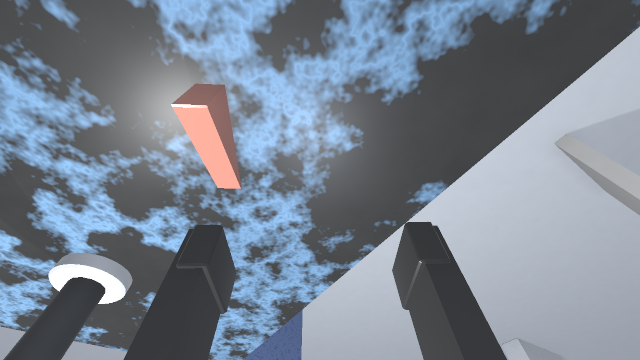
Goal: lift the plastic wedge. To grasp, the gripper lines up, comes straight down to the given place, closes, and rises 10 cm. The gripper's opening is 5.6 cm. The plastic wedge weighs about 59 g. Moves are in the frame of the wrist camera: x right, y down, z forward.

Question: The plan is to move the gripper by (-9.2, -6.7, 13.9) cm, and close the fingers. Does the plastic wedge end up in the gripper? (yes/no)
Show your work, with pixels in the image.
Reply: Open fingertips: (177, 129) and (243, 129)
Their height above the table: 1.5 cm
Way in: clear.
The fingers overlap it by 2.3 cm from their tips.
Width at the pads: 2.4 cm
Once gripped, the pads press on it head-on.
Weight: about 59 g
Center of mass: (213, 134), 0.5 cm horizontally from the middle of where it's gripped
The pads can hold that.
Answer: yes

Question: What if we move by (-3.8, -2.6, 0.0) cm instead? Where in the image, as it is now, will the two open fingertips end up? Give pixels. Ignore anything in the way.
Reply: (117, 174) and (285, 172)

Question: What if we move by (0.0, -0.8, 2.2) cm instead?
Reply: (248, 217) and (381, 215)
